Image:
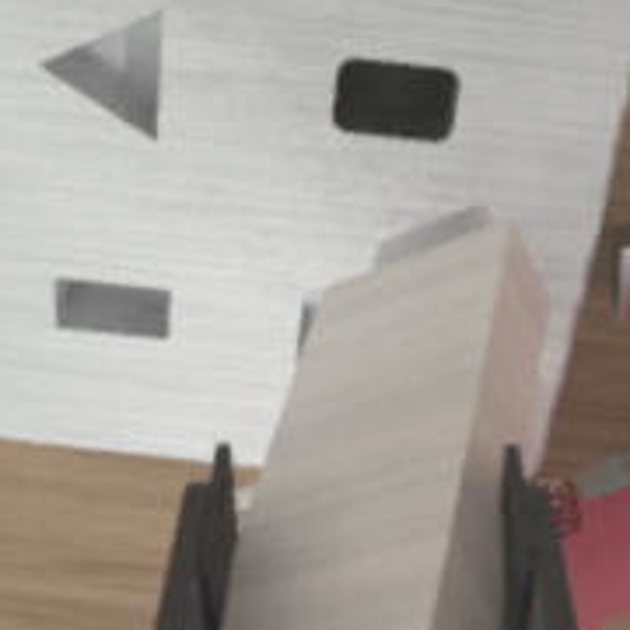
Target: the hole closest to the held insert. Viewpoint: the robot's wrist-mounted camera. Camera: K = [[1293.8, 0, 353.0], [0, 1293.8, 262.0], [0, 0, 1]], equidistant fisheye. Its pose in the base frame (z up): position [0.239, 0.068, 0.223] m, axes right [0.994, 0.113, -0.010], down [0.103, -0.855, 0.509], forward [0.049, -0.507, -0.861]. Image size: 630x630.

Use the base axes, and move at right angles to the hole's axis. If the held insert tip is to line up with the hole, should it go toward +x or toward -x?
-x

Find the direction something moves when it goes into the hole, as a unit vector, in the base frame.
[0.00, 0.00, -1.00]

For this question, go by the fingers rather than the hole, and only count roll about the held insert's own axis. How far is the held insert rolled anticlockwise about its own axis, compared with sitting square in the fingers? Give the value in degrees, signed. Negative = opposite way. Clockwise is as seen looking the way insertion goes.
+27

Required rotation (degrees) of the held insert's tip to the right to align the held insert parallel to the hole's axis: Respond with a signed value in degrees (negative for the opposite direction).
-9

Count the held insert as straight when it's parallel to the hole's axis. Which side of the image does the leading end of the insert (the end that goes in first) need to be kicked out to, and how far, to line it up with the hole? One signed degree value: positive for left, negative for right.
9°

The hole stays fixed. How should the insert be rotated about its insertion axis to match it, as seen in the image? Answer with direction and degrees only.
clockwise 34 degrees

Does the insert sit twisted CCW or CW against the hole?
It sits twisted 34° CCW.

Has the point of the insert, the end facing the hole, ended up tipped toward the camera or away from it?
Away from it

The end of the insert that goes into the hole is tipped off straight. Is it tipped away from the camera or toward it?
away

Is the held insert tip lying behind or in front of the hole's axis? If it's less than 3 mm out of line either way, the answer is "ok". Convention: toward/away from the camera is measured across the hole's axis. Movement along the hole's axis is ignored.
behind

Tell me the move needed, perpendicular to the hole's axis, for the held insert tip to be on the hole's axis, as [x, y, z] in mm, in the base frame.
[-6.8, 7.2, 0.0]

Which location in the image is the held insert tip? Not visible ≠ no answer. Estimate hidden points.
[445, 252]

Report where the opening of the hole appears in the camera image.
[395, 100]

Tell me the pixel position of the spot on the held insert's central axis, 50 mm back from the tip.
[385, 497]

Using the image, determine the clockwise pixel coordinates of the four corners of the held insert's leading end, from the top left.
[376, 241], [483, 201], [514, 263], [409, 301]

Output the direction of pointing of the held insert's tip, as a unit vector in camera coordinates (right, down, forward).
[0.18, -0.48, 0.86]

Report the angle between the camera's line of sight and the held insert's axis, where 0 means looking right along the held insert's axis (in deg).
29°

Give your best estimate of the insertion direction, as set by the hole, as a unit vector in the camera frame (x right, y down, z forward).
[0.01, -0.51, 0.86]

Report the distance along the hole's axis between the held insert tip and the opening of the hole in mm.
30.7 mm

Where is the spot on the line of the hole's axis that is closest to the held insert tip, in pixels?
[400, 198]

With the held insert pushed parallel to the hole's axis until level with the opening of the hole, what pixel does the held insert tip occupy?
[434, 149]
